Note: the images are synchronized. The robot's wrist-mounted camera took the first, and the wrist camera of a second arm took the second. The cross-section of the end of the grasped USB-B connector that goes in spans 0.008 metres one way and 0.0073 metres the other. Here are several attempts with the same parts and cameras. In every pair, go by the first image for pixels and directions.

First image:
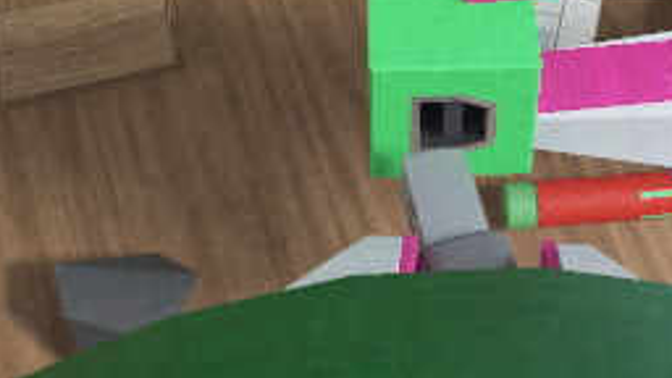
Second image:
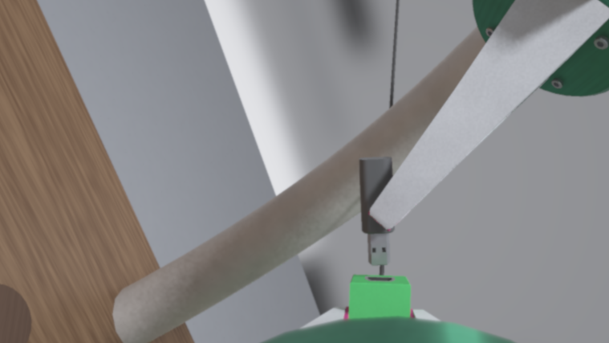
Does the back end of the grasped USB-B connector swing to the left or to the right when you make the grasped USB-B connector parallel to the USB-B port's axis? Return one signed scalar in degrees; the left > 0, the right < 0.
12
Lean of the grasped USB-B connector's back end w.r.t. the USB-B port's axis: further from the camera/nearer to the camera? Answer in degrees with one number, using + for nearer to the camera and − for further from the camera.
-5
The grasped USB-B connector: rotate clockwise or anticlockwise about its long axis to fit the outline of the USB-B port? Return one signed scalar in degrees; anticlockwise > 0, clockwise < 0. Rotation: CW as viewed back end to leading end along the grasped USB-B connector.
0
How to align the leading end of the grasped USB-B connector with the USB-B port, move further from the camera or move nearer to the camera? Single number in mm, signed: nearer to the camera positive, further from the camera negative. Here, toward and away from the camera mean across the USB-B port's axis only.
0.2

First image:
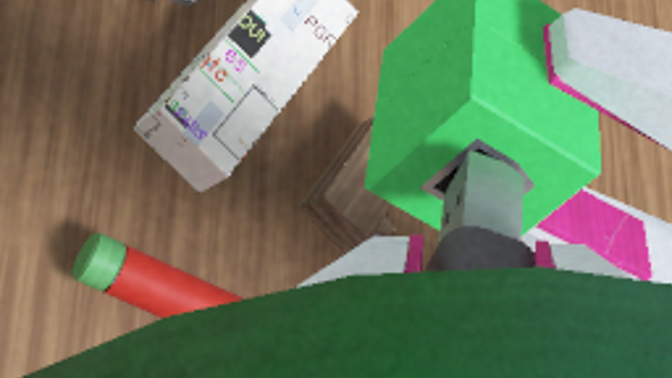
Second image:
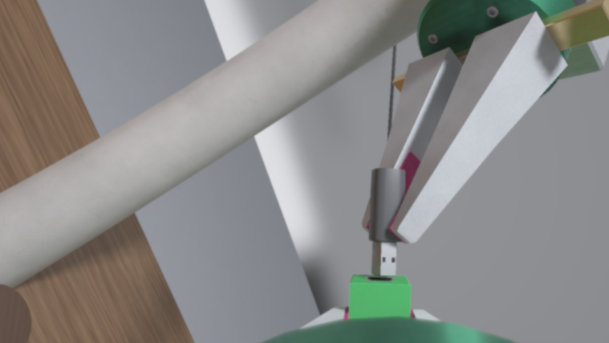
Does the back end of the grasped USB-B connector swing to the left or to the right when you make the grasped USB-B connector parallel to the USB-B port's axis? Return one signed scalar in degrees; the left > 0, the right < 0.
-2
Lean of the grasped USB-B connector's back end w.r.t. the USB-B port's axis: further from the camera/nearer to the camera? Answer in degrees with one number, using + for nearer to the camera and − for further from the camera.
1
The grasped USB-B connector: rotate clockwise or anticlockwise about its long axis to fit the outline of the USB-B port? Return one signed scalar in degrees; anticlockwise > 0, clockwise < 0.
-17
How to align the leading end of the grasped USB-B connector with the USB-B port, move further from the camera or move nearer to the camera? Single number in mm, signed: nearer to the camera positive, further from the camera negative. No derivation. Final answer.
-1.8

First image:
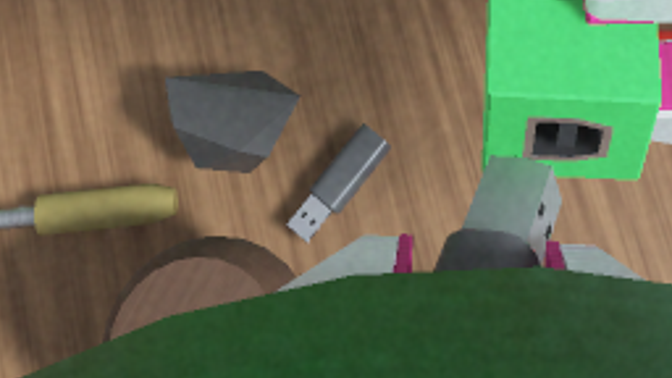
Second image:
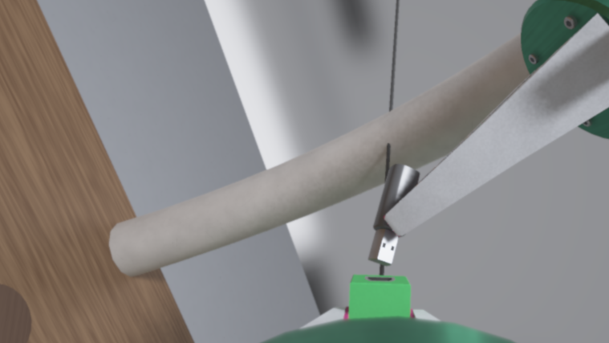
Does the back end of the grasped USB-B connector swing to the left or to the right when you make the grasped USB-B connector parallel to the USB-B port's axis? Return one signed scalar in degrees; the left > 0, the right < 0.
-15
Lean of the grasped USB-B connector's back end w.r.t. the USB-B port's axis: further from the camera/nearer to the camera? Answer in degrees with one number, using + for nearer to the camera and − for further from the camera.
15
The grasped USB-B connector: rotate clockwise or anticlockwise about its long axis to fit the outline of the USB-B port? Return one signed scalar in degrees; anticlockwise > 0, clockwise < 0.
-19
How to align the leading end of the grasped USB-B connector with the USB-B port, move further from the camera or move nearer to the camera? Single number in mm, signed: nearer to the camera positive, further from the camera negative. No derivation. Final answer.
-0.5
